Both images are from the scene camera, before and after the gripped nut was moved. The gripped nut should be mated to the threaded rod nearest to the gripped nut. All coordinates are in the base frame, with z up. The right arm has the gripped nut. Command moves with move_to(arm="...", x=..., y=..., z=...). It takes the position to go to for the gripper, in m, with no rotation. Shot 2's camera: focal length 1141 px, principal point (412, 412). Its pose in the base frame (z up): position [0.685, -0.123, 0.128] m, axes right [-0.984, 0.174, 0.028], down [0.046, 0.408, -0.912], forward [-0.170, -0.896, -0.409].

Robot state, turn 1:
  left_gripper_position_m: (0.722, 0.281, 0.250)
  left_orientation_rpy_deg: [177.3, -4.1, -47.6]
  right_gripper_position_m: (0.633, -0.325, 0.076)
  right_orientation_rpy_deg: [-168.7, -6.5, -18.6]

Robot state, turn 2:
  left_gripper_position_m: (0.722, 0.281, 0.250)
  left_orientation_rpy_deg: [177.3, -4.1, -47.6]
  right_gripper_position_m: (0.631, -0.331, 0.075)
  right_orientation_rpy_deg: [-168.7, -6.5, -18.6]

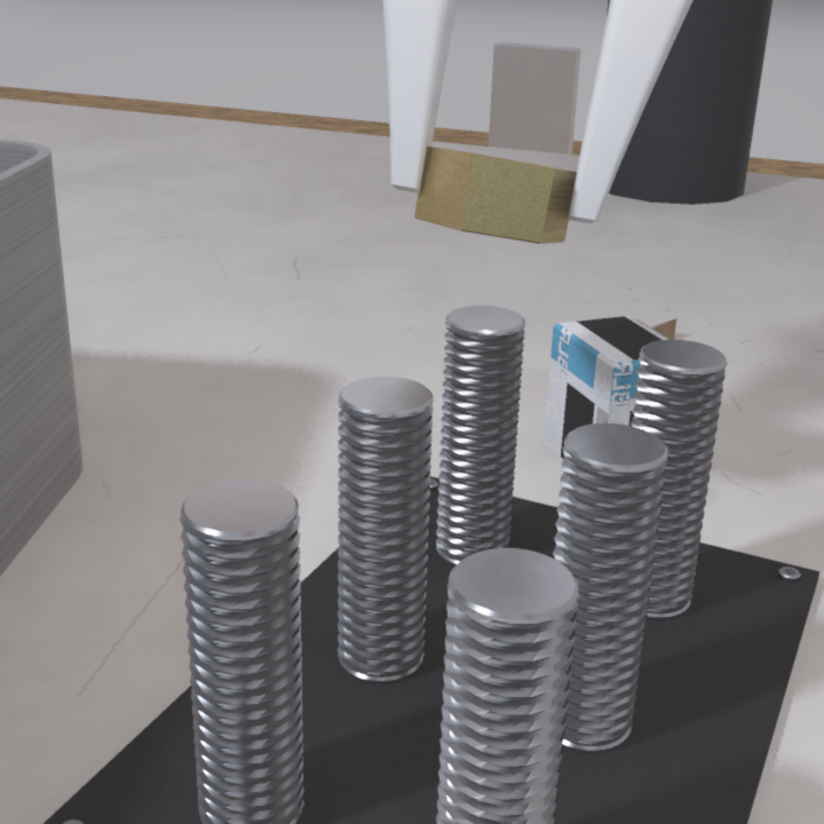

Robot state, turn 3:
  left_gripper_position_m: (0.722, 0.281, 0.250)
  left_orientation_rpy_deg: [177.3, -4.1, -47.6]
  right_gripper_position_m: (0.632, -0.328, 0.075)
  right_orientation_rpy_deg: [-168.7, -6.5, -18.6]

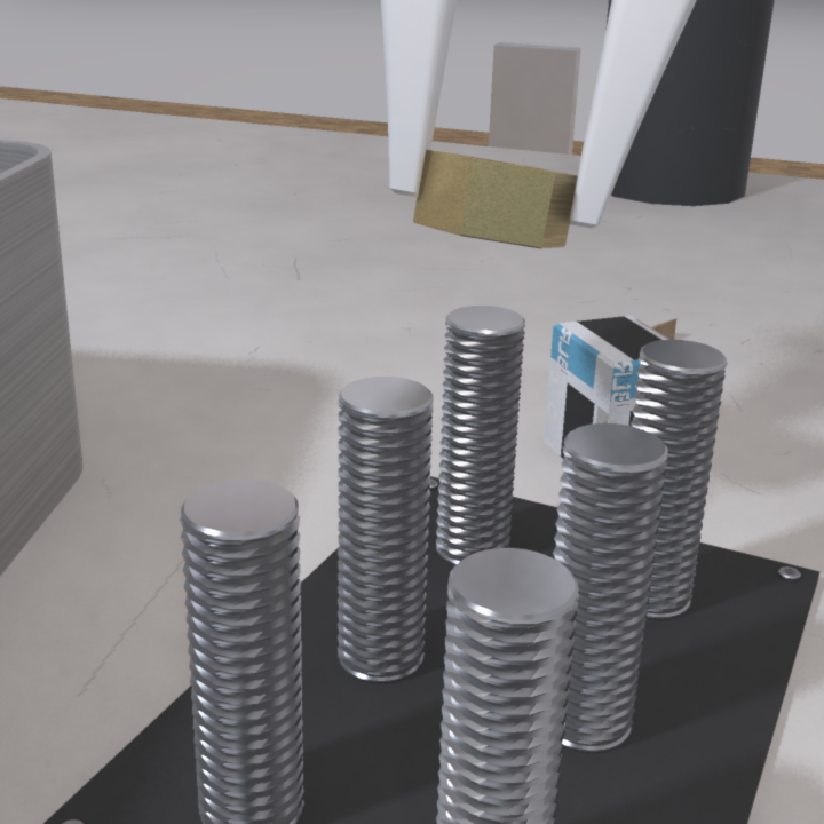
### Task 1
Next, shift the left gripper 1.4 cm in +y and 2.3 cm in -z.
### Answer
move_to(arm="left", x=0.722, y=0.295, z=0.227)
